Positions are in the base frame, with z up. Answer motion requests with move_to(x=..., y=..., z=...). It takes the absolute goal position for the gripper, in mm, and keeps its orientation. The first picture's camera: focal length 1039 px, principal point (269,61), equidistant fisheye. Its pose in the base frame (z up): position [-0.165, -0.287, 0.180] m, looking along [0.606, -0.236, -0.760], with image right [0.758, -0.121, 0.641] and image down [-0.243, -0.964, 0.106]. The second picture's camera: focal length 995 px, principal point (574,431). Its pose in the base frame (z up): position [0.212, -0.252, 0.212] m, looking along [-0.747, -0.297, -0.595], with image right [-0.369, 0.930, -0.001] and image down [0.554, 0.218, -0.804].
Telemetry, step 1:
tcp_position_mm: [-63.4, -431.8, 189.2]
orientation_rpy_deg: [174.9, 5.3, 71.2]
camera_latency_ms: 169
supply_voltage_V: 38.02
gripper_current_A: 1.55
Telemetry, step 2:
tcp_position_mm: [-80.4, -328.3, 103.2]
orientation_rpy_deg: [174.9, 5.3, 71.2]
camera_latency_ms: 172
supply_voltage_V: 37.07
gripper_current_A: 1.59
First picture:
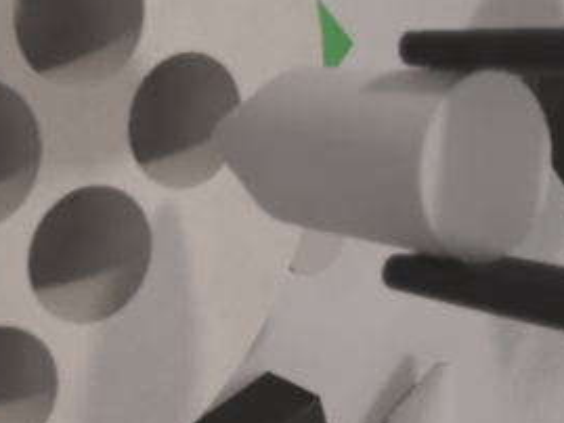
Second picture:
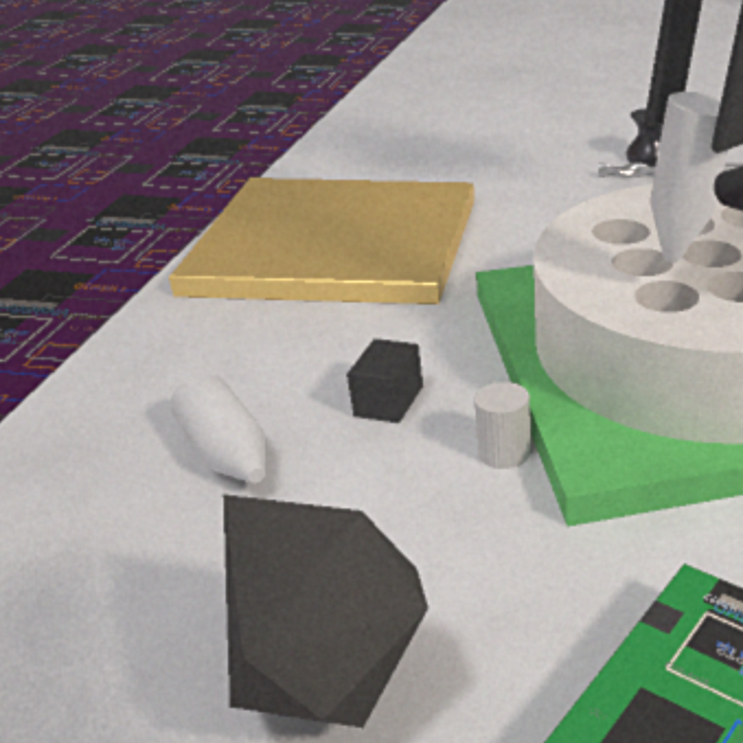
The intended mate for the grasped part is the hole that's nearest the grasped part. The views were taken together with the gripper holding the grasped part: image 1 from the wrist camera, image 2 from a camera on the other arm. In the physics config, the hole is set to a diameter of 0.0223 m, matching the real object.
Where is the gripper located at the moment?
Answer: [-80.4, -328.3, 103.2]
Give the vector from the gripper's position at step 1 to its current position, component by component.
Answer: [-17.0, 103.5, -86.0]
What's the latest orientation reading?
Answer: [174.9, 5.3, 71.2]
